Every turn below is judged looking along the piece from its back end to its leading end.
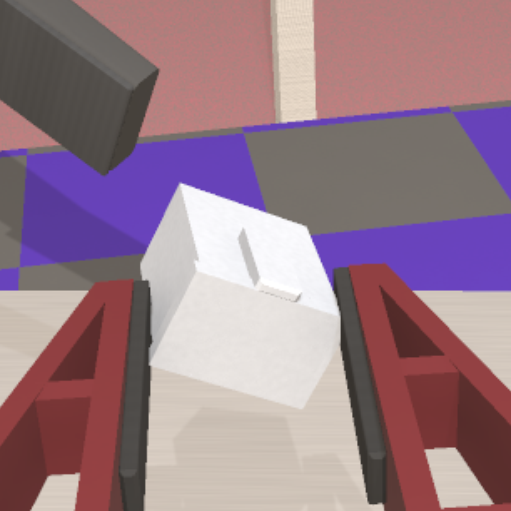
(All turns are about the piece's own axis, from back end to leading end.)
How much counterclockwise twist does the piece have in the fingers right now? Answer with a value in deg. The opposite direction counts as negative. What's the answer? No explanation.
-28.5

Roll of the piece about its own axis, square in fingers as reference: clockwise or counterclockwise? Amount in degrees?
clockwise, 28.5°
